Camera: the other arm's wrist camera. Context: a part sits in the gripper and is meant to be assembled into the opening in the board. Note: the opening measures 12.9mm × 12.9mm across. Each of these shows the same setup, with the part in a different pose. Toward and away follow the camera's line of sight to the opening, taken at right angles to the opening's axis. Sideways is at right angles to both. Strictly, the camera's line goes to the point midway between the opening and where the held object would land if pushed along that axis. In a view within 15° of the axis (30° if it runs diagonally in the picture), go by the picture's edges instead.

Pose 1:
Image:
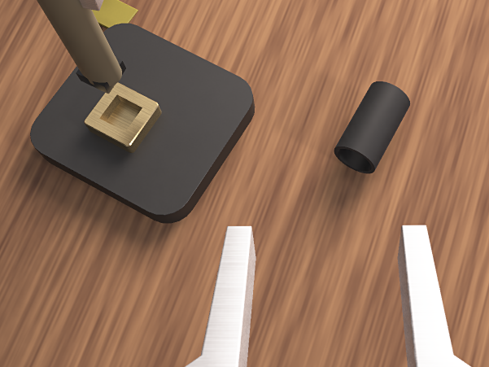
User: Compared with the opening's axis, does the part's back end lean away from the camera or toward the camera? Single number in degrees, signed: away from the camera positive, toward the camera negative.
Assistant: 0
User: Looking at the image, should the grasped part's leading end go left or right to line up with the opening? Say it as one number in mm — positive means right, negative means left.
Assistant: -1.4
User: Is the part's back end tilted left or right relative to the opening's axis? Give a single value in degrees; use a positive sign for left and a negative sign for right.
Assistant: 0
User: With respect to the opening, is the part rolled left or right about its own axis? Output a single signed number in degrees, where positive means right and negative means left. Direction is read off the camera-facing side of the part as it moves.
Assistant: +2
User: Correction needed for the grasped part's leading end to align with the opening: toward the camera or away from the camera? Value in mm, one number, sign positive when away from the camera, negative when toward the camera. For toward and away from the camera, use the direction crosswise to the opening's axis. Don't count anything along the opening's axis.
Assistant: -1.0
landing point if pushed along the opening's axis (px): (123, 109)

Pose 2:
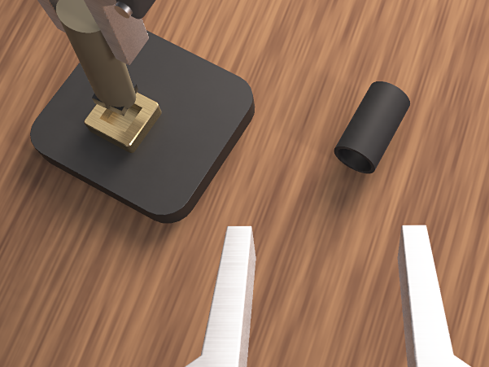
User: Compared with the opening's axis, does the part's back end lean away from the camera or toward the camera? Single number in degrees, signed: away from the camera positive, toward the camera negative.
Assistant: -9
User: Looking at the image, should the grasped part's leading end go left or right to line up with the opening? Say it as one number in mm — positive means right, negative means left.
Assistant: -1.5
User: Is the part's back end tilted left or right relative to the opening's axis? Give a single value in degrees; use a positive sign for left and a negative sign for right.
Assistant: -3
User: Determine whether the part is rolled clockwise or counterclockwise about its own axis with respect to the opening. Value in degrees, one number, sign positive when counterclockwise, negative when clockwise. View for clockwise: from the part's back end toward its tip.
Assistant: +7
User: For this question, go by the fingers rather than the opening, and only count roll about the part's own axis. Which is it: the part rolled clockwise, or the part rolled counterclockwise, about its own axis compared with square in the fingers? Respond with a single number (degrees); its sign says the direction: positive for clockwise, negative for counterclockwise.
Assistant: -7
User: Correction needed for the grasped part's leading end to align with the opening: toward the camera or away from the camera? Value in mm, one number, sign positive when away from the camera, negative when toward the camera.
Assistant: +1.9
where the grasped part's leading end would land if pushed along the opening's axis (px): (126, 114)

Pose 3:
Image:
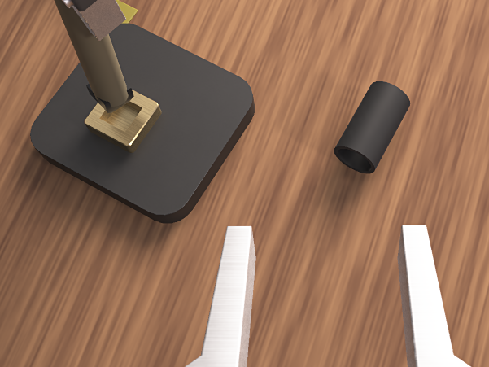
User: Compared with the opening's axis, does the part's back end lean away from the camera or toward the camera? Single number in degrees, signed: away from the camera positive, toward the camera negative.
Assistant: +6
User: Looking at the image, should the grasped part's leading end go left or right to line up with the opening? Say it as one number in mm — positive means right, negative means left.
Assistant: 0.0
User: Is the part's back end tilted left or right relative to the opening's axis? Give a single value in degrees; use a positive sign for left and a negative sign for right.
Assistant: -6
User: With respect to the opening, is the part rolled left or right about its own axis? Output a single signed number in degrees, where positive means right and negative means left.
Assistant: -18
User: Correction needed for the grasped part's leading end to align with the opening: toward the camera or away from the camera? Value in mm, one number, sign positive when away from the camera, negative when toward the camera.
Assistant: -0.1
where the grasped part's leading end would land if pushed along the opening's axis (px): (121, 112)

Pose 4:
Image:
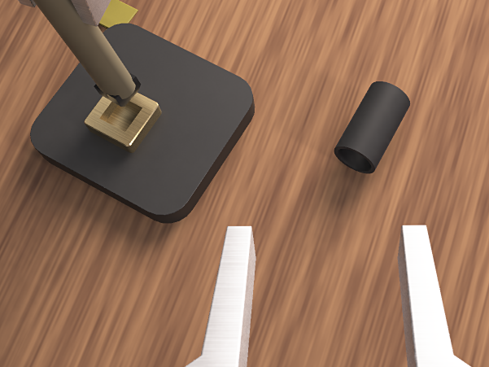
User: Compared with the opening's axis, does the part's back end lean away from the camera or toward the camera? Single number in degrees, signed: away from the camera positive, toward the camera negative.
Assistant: +10
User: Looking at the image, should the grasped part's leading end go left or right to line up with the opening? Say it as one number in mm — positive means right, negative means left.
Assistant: -4.7
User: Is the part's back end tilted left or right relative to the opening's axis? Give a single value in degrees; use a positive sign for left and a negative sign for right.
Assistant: +5
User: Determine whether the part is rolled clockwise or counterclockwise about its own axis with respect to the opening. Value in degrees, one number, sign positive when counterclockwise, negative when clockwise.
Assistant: -6
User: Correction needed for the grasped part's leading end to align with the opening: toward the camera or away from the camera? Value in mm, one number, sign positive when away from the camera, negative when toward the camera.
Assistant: -3.1
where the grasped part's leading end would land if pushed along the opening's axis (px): (128, 102)

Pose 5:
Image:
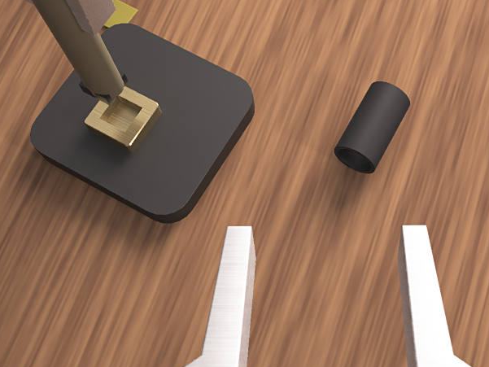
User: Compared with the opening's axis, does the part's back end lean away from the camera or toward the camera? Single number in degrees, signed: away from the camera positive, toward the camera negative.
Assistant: 0
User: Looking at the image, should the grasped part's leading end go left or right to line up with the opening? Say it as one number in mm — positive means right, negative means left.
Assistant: 0.0
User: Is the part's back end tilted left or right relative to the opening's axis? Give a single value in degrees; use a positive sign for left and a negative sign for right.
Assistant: 0
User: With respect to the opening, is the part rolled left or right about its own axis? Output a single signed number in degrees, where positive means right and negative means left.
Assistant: 0
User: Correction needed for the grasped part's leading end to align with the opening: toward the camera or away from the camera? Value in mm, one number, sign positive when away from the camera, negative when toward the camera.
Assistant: 0.0
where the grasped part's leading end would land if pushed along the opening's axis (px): (121, 113)

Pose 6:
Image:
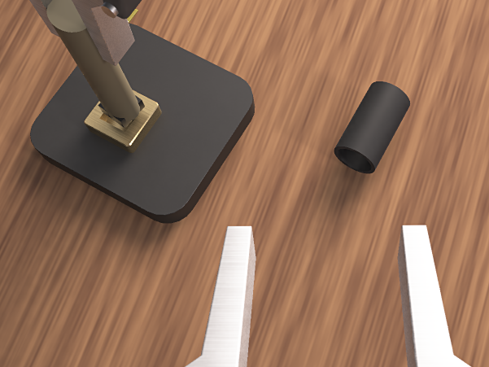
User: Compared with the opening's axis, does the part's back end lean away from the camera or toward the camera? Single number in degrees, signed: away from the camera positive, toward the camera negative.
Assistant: 0
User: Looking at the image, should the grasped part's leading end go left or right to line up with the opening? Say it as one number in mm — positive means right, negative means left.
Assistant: -1.7
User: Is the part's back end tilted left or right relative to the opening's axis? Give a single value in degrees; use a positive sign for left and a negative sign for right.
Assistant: 0
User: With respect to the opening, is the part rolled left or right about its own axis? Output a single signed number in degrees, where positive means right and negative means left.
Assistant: -8
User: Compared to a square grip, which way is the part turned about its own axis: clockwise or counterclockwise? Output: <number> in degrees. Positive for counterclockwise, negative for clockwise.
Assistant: -8
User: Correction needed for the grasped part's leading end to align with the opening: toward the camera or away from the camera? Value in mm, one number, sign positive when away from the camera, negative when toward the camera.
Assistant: +1.8
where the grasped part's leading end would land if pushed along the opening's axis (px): (126, 114)

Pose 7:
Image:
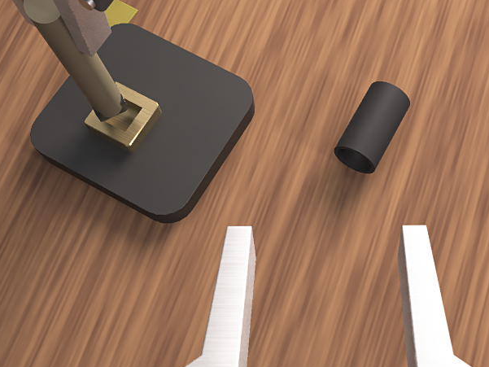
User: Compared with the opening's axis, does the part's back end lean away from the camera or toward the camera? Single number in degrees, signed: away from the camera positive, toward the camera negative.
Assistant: +2
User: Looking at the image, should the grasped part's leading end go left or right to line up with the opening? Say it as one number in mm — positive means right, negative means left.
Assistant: +2.2
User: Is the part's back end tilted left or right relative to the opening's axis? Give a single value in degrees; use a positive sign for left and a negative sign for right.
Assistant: +2
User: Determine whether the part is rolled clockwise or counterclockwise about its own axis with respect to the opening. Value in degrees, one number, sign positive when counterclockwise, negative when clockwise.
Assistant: -32
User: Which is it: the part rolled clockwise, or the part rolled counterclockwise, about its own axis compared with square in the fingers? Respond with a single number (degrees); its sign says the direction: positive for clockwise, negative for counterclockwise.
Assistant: +32
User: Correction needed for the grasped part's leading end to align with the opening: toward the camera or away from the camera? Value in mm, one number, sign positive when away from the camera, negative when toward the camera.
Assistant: -2.2
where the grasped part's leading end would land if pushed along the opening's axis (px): (113, 111)

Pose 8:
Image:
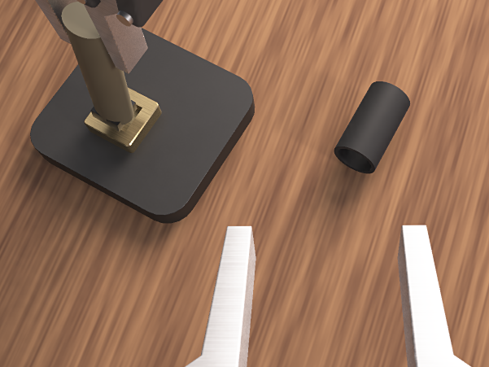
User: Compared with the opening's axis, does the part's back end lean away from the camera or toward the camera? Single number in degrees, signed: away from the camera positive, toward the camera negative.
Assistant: -4
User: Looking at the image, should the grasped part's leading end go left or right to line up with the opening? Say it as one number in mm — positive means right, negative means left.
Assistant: +2.3
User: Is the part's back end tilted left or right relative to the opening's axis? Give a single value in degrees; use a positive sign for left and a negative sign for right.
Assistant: -6
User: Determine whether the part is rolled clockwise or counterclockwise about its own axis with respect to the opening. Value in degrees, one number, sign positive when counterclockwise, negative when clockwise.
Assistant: 0
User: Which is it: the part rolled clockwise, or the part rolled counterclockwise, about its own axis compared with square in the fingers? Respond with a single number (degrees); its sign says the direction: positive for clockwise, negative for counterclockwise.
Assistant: 0
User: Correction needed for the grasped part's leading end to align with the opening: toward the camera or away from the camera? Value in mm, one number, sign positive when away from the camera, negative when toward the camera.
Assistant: +2.4
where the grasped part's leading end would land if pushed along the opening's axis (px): (118, 120)
